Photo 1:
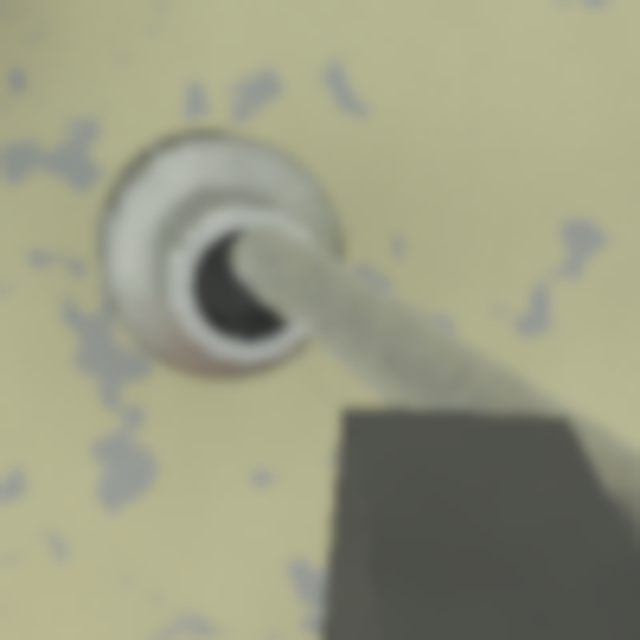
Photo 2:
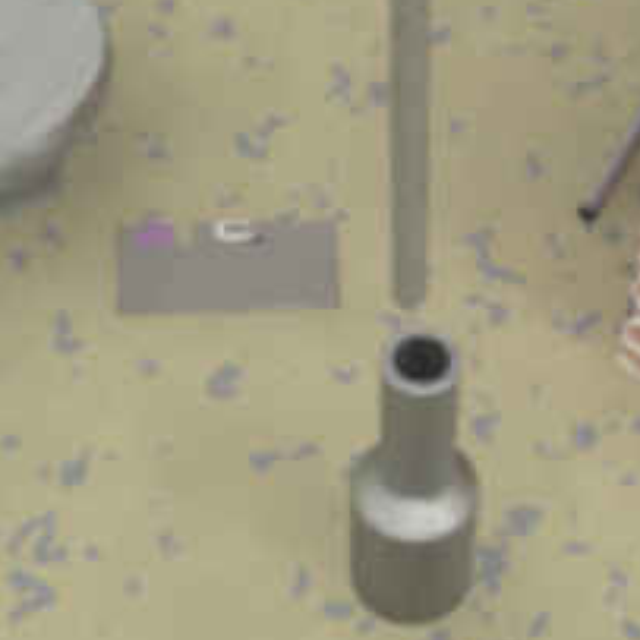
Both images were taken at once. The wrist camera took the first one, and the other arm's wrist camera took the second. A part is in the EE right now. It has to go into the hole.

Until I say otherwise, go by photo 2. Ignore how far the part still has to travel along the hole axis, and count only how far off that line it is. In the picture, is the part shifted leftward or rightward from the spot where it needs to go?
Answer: It's shifted leftward.
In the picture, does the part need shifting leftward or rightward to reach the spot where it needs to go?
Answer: It needs shifting rightward.
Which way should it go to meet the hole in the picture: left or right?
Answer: Right
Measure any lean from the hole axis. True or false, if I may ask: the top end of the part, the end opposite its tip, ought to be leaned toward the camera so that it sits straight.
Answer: True
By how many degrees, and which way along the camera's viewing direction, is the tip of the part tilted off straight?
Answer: 3° toward the camera
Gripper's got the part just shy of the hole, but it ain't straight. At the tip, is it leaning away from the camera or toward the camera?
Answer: Toward
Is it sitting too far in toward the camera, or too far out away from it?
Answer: Too far in toward the camera
